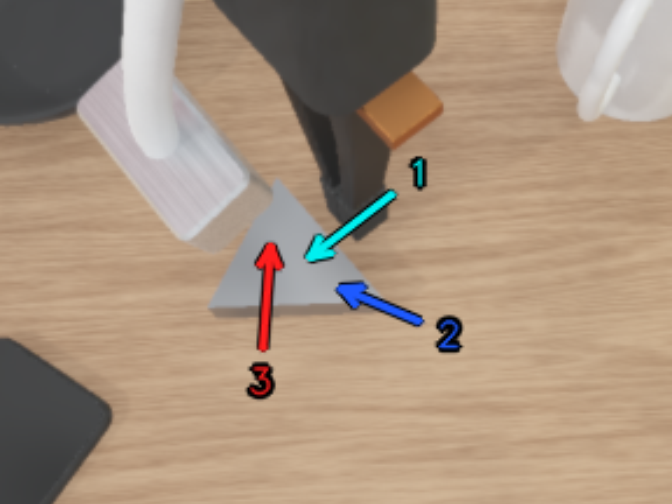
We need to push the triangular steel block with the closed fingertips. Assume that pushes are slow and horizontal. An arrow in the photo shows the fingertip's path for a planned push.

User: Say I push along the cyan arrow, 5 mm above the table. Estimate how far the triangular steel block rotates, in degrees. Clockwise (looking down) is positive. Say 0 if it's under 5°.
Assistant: 0
